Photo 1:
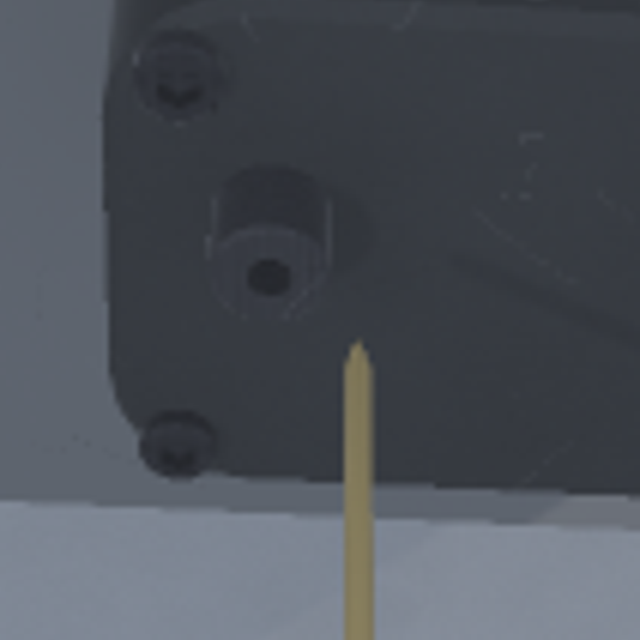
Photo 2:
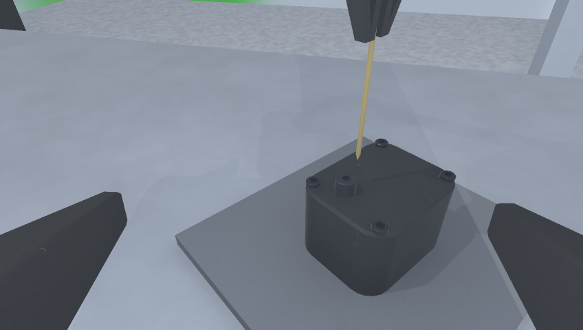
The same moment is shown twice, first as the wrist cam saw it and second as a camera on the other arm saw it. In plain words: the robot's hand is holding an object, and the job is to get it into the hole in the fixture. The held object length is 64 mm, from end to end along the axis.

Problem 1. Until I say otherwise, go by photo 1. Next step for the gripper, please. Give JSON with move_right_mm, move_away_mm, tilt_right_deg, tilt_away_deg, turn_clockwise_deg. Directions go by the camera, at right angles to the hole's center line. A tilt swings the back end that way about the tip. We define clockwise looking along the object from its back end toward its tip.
{"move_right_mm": -6.2, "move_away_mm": -0.1, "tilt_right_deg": 0, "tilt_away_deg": 0, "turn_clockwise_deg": 0}
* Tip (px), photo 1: [357, 341]
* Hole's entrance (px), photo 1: [269, 277]
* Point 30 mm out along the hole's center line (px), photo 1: [259, 605]
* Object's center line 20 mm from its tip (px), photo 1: [358, 562]
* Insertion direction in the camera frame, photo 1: [0.00, -0.83, 0.56]
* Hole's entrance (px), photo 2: [346, 178]
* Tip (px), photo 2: [357, 159]
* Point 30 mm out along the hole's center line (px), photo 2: [352, 111]
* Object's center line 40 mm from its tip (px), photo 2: [369, 62]
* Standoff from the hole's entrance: 6.1 mm
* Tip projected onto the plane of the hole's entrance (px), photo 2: [356, 171]
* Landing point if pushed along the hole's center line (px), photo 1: [357, 280]

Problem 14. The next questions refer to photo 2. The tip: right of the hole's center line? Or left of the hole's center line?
Right

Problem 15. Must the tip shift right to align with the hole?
No
